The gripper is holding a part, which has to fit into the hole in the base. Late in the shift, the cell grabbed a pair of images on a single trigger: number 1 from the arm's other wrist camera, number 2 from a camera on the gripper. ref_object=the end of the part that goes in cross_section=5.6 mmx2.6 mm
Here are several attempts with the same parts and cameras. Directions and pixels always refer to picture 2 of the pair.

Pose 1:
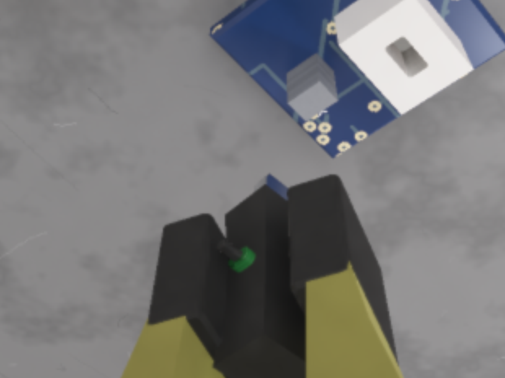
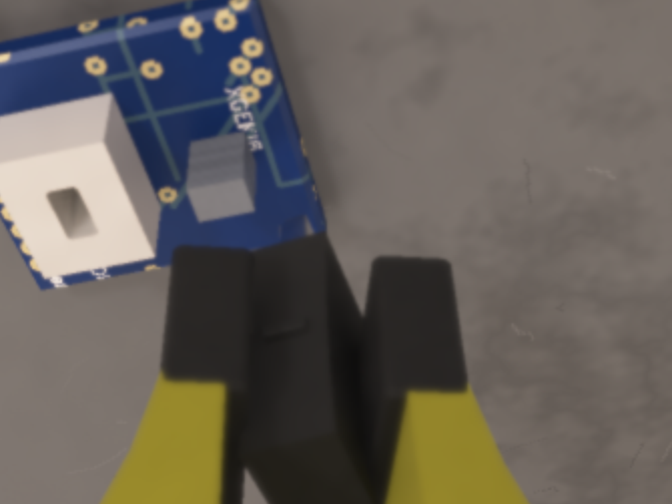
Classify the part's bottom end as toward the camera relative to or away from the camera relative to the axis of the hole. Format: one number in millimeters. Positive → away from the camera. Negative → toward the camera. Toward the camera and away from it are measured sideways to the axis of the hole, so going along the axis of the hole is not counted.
-8
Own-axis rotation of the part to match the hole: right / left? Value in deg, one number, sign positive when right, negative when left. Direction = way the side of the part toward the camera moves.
+5.2
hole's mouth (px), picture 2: (72, 213)
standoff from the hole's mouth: 9 mm

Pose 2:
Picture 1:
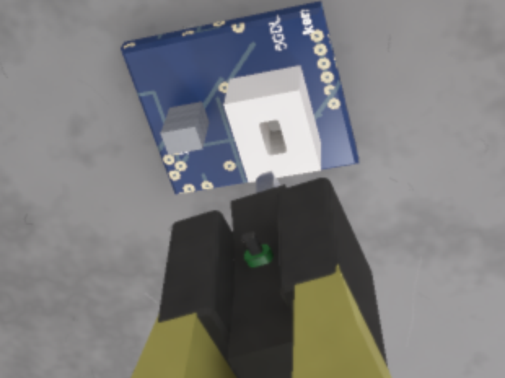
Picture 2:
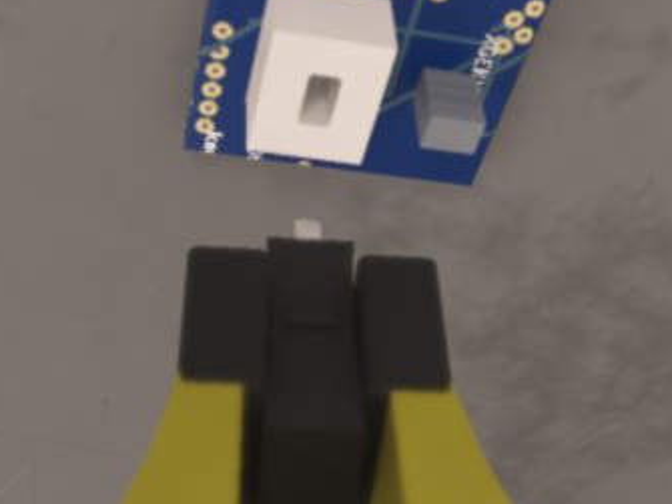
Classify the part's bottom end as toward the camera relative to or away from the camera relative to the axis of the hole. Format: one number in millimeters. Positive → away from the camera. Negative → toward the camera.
+3
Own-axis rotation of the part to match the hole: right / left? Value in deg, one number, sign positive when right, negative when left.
+7.2
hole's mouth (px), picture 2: (319, 101)
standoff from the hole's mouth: 16 mm

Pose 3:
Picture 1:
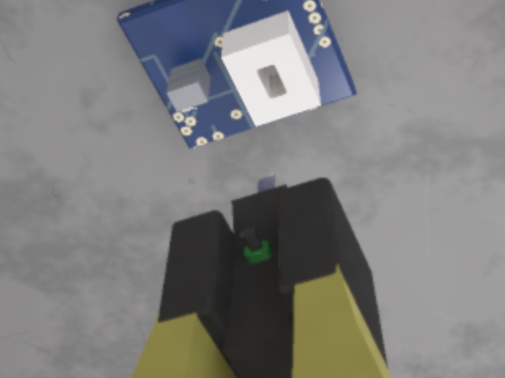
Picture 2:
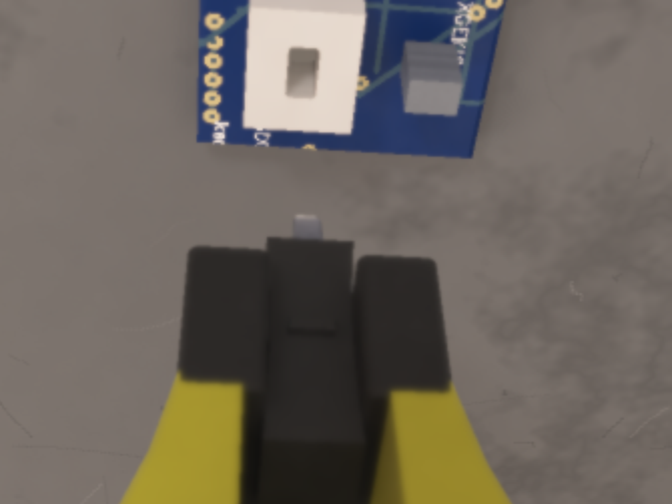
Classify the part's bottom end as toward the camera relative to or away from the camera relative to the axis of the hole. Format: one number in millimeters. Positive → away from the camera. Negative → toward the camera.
0
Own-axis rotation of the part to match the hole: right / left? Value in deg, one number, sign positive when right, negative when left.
0.0
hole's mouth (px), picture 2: (302, 73)
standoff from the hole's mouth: 26 mm

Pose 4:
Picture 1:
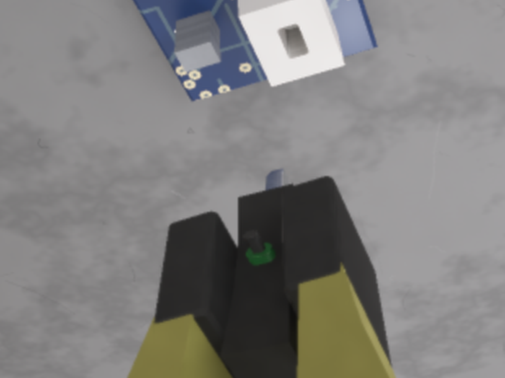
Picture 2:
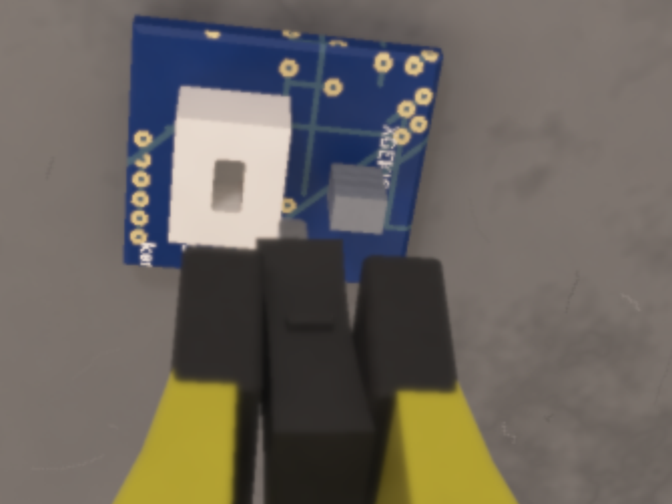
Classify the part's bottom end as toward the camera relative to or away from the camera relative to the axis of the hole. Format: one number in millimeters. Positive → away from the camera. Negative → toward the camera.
-6
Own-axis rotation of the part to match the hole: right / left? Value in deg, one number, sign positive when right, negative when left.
+2.4
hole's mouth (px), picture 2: (228, 186)
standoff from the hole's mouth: 20 mm
